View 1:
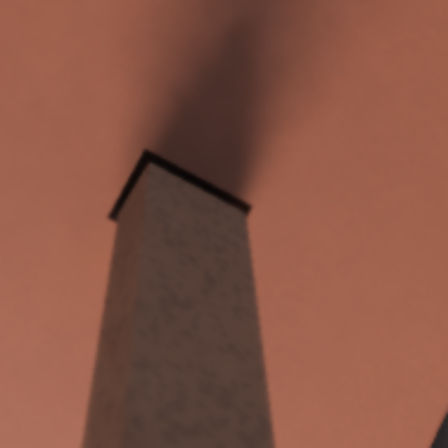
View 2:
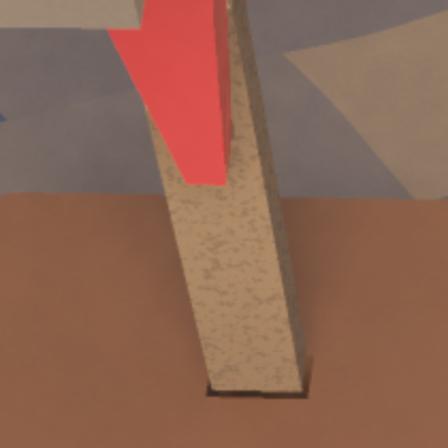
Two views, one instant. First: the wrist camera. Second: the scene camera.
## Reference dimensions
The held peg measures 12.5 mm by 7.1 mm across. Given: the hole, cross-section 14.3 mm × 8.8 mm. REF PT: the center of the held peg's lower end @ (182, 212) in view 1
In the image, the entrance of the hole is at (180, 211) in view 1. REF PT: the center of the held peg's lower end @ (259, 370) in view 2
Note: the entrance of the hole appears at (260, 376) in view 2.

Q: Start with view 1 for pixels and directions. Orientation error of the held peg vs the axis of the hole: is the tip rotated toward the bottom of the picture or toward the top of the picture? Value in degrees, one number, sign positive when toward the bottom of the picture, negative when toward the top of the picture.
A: -14

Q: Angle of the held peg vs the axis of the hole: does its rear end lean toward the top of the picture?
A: No

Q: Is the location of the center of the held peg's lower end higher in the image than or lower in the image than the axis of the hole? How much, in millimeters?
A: Higher, 0.1 mm

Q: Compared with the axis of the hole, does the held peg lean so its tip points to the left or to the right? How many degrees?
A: Right, 8 deg
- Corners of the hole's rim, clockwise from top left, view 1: (144, 148), (253, 205), (216, 275), (106, 218)
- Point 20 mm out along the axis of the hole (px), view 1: (207, 246)
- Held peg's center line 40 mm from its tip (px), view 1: (179, 420)
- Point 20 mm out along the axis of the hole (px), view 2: (248, 267)
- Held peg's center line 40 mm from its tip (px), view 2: (225, 204)
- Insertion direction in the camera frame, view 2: [0.03, 0.75, 0.66]
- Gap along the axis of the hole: 1.0 mm
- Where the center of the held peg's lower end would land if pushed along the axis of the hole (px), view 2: (260, 375)
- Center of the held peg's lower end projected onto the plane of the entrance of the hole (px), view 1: (181, 211)
